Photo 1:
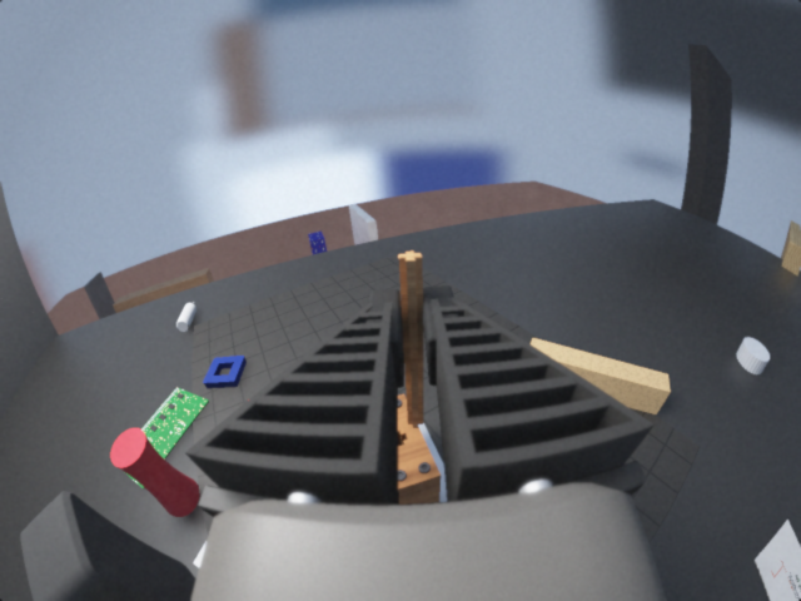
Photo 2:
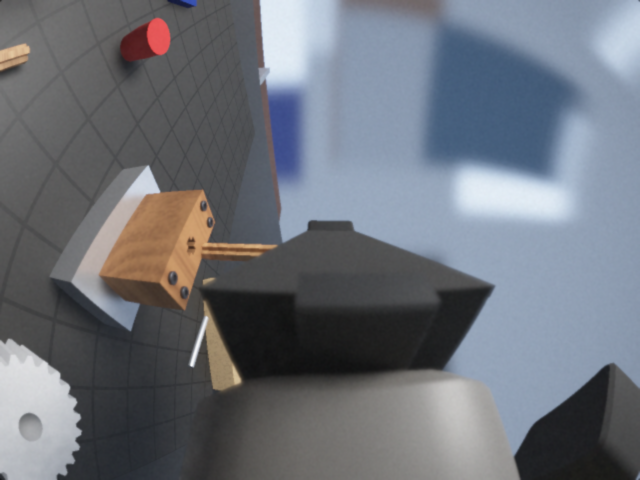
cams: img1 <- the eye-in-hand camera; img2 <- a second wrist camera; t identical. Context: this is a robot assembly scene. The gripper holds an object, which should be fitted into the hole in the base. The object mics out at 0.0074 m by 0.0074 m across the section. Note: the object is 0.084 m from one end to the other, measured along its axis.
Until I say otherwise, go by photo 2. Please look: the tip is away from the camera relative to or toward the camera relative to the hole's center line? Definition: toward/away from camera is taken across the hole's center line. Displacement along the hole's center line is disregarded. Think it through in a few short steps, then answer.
Photo 2: tip at [203, 251], hole at [191, 246]
Photo 1: tip at [415, 422], hole at [398, 438]
Let g be the gap along the axis, d the offset away from photo 2's camera, and s the offset downward in photo 2
s ≈ 2.0 mm
In photo 2 it looks 5.9 mm out along the axis: 0.87 g + 0.49 d - 0.01 s = 5.9
In photo 1 it looks 9.3 mm across the axis (right is positive): 0.67 d + 0.74 s = 9.3
Solving: g = 0.2 mm, d = 11.7 mm
So: Away
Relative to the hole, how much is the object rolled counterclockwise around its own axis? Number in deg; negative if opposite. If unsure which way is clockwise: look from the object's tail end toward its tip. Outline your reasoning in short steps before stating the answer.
Across its tip, its midline runs from [202, 244] to [205, 257]
Matched to the hole, that would run from [201, 246] to [205, 256]
So it's rolled about 17° clockwise
So: -17
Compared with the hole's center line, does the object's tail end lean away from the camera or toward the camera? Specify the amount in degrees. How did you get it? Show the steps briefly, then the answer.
If it were straight, the object would be seen about 64° from end-on
It's seen about 66° from end-on
Its tail end leans 66 - 64 = 2° away from the camera, so its tip points toward the camera
So: Away, 2 degrees
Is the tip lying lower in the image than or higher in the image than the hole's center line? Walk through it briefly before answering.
Tip at [203, 251], hole at [191, 246]
Gap along the axis ≈ 0.3 mm
Pushed straight in, it lands at [203, 251]
Its miss has a component of 4.5 px down in the image
Scale that way ≈ 2.24 px/mm
Offset = 4.5 / 2.24 = 2.0 mm
So: Lower
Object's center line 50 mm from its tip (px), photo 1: [413, 339]
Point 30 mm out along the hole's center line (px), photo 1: [391, 397]
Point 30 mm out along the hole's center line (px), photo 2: [257, 247]
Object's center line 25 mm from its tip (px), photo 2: [254, 253]
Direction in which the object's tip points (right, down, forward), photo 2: [-1.00, -0.03, -0.05]
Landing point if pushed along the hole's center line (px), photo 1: [415, 422]
